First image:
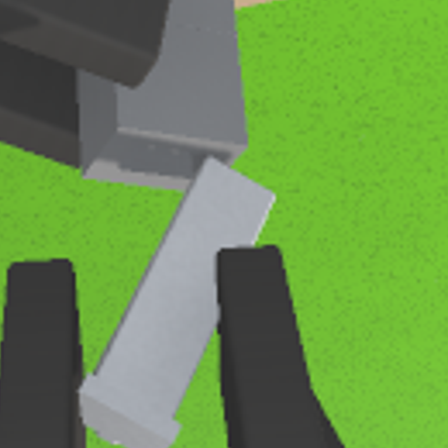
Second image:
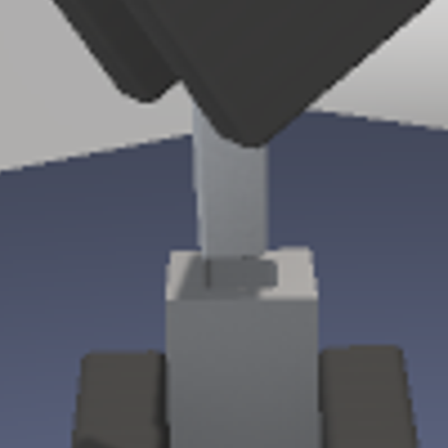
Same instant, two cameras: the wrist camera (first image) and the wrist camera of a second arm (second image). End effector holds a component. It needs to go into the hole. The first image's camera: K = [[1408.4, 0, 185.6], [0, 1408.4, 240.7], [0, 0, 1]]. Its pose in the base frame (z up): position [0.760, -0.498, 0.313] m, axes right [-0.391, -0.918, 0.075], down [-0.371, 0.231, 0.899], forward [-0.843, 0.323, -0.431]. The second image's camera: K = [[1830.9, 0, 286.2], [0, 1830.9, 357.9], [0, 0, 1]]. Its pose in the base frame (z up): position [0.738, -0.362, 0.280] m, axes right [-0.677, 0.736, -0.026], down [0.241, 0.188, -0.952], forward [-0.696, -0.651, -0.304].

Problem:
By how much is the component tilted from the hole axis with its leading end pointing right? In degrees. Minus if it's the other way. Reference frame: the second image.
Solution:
0
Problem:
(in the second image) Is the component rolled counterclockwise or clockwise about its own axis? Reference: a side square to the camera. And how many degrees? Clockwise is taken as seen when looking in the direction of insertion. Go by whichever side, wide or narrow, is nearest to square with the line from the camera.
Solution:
Counterclockwise, 3 deg
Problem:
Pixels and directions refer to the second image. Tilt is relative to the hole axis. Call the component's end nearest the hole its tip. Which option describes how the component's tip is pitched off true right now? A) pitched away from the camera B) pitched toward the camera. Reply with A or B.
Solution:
A
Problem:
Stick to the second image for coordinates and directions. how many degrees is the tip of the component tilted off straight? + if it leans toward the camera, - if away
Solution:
-28°
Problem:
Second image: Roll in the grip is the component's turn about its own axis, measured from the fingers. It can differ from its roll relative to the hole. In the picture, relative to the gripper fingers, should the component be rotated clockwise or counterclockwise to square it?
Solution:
It should be rotated counterclockwise.
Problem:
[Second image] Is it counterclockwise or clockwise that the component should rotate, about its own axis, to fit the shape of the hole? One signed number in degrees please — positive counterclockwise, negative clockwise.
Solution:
-3
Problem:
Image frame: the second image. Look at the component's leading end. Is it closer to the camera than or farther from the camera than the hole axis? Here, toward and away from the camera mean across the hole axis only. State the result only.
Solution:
Farther
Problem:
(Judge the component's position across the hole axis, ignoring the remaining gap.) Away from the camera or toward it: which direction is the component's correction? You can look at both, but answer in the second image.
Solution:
Toward the camera.
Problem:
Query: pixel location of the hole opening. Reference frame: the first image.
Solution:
(164, 162)
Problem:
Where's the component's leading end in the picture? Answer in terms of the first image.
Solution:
(234, 185)
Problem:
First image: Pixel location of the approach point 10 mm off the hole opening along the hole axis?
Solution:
(170, 253)
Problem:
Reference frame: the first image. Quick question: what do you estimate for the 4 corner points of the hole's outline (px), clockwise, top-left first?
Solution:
(134, 144), (213, 155), (192, 179), (115, 169)
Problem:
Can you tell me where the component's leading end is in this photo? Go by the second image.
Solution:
(231, 224)
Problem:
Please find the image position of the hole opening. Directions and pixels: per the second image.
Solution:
(240, 273)
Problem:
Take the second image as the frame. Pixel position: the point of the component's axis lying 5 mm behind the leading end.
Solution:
(229, 174)
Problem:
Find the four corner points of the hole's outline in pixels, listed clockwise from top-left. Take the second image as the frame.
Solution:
(205, 260), (276, 258), (278, 287), (203, 289)
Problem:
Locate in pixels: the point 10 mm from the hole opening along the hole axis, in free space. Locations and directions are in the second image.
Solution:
(237, 138)
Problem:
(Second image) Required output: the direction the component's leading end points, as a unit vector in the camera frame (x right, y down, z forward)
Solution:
[0.00, 0.70, 0.72]
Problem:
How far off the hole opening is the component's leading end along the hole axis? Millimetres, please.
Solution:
2 mm
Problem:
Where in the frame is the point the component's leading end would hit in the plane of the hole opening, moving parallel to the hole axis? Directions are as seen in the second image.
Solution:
(231, 249)
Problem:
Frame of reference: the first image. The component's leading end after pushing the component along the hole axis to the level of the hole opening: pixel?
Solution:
(233, 168)
